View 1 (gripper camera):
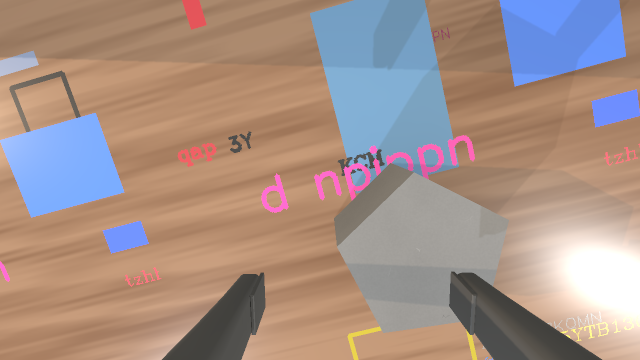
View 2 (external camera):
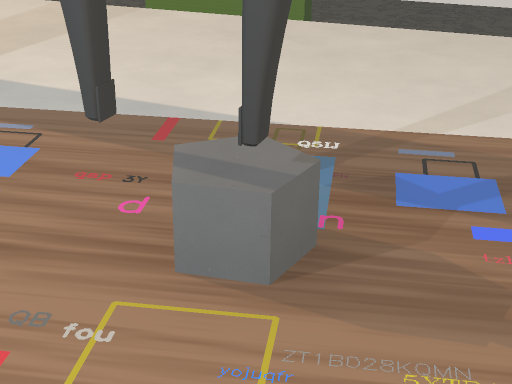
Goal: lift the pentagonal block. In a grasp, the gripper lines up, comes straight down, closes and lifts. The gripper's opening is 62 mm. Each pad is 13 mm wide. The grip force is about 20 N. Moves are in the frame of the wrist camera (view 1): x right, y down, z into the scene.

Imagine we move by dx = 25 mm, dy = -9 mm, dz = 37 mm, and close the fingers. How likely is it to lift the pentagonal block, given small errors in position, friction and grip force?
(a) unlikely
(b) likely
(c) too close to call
c

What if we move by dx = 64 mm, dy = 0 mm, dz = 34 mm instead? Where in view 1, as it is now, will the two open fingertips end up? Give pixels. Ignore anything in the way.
[421, 262] and [561, 261]

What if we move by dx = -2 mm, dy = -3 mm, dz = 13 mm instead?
[266, 269] and [430, 268]

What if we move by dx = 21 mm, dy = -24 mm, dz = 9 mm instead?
[327, 216] and [497, 214]

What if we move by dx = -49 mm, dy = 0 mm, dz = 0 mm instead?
[120, 289] and [303, 288]

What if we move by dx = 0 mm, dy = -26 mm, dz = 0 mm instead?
[265, 213] and [449, 212]

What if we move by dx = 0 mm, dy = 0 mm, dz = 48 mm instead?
[282, 254] and [408, 253]
